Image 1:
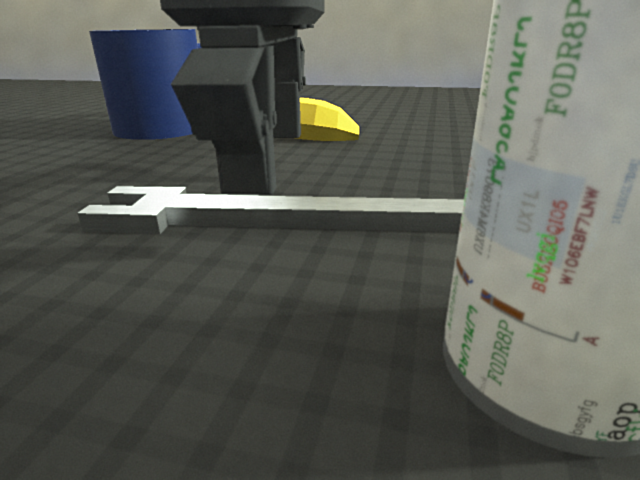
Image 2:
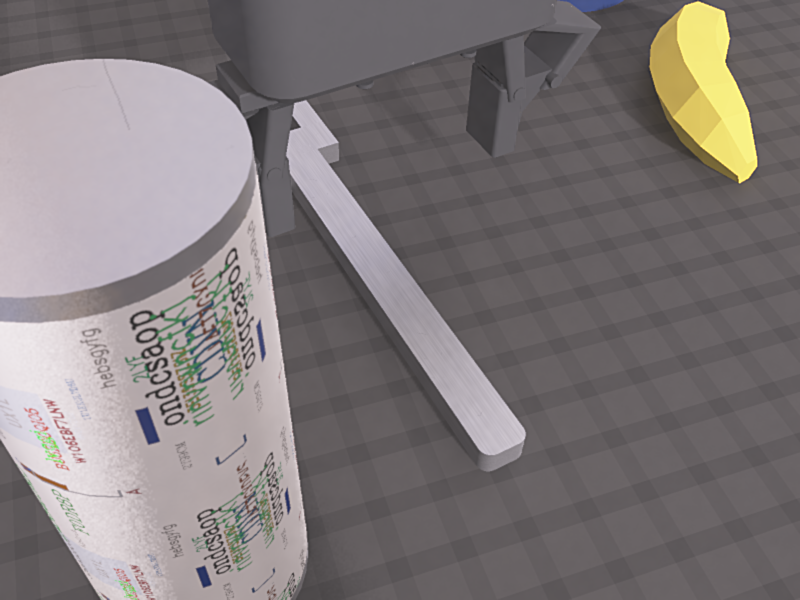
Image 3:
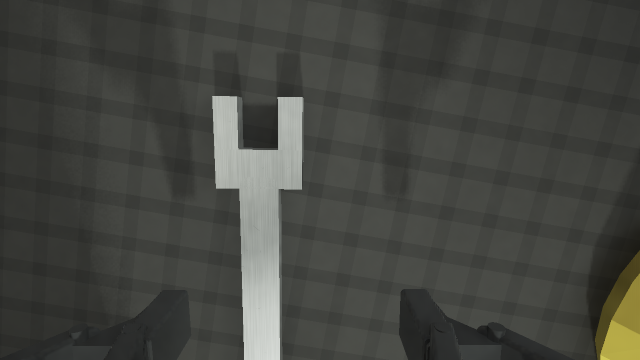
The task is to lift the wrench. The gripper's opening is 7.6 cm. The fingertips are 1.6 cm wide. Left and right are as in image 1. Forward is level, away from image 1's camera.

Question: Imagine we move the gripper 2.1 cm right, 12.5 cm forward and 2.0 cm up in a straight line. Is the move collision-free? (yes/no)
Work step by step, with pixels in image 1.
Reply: Path of the gripper's tip: (269, 158) to (316, 79)
Height above the table: 2.4 cm to 4.4 cm
Nothing is in the way.
Answer: yes
